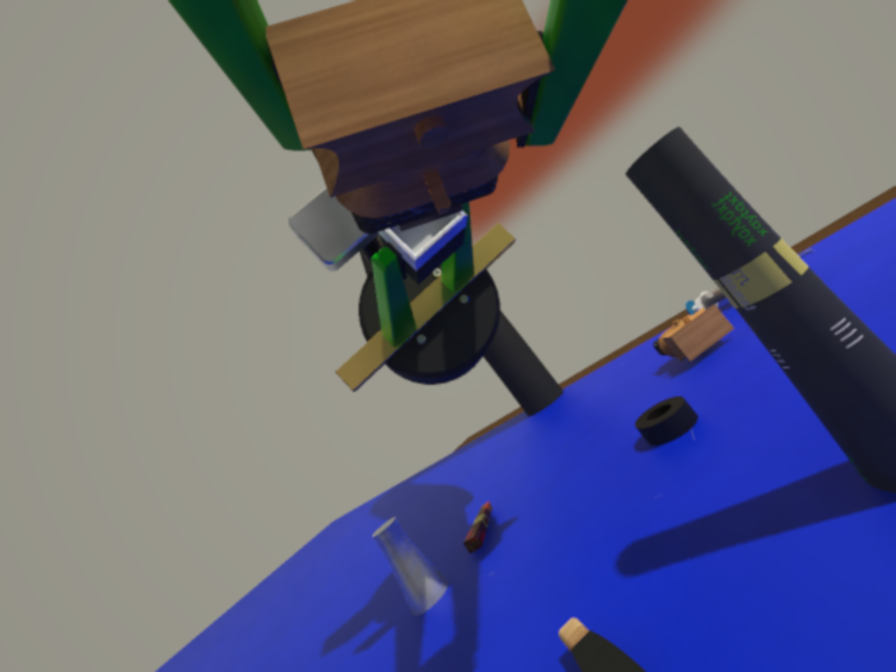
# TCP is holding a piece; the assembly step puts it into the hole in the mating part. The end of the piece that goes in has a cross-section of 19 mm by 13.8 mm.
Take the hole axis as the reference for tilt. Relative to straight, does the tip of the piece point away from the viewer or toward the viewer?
away

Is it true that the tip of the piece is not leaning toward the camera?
Yes

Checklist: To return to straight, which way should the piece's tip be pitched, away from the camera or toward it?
The tip should be pitched 2° toward the camera.

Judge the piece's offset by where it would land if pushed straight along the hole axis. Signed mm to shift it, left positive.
1.2 mm

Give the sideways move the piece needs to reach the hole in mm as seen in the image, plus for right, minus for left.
-1.2 mm

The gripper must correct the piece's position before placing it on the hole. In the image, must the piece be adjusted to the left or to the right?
To the left

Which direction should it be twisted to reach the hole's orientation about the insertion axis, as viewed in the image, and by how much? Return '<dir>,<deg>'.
counterclockwise,24

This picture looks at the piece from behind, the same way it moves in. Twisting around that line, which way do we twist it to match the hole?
Counterclockwise.

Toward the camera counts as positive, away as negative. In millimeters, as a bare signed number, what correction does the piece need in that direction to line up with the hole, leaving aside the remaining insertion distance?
-1.4

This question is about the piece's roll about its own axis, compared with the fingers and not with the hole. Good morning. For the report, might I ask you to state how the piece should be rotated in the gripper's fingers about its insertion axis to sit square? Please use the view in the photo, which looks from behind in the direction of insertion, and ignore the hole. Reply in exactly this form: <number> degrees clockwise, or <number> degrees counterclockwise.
19 degrees clockwise
